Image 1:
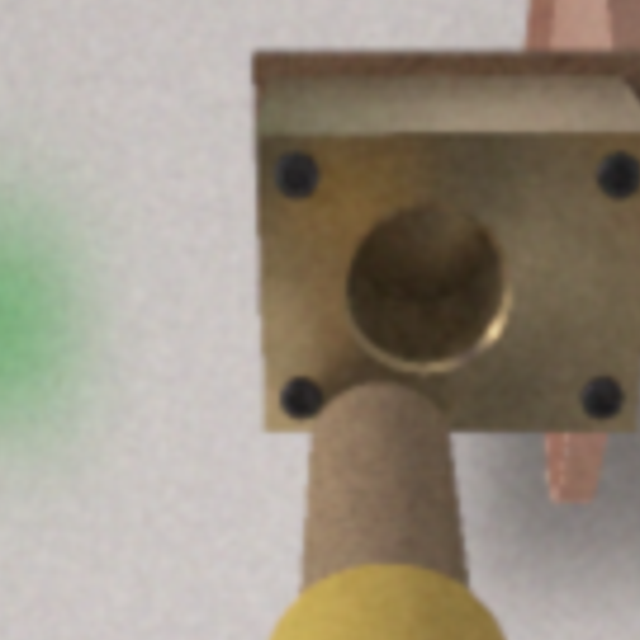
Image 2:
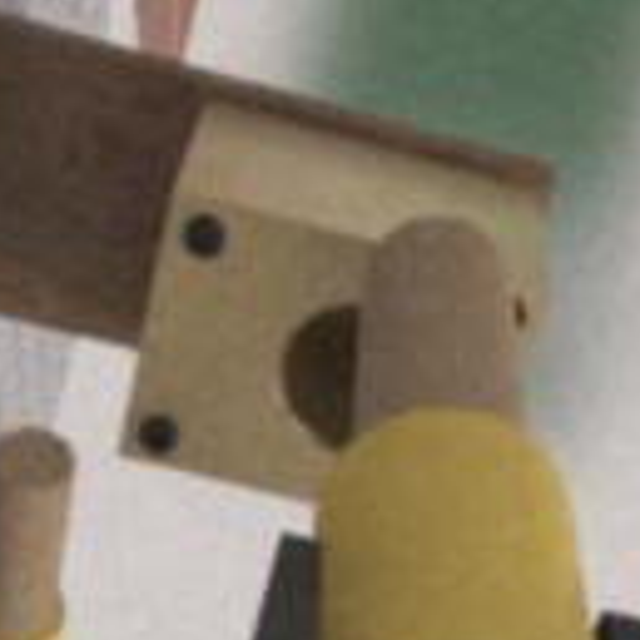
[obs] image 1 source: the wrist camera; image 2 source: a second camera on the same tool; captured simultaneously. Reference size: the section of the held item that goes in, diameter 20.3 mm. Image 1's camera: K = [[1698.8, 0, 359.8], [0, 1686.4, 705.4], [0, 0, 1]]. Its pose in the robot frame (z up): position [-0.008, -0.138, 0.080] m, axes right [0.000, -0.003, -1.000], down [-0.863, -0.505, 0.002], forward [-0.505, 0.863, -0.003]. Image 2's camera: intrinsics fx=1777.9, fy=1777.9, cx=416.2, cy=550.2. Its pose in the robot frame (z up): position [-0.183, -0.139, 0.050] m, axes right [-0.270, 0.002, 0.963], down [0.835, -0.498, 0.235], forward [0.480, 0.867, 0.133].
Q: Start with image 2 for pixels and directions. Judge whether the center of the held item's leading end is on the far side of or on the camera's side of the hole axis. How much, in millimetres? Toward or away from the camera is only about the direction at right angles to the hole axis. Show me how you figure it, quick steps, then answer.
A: Image 2: tip at [437, 284], hole at [356, 380]
Image 1: tip at [380, 447], hole at [425, 290]
Let g be the gap along the axis, d the offset away from image 2's camera, and s the offset to the right in image 2
s ≈ 11.0 mm
In image 2 it looks -14.0 mm out along the axis: 0.41 g + 0.91 d - 0.05 s = -14.0
In image 1 it looks 20.9 mm out along the axis: 0.29 g - 0.95 d + 0.09 s = 20.9
Solving: g = 8.2 mm, d = -18.5 mm
Answer: Camera's side, 18.5 mm
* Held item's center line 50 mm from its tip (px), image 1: [385, 604]
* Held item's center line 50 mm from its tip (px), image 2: [441, 450]
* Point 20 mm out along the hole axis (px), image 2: [351, 442]
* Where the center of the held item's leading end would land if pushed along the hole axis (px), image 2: [436, 263]
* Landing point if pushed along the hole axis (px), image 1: [379, 427]
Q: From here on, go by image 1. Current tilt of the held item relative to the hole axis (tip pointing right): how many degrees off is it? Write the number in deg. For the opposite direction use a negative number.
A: 0
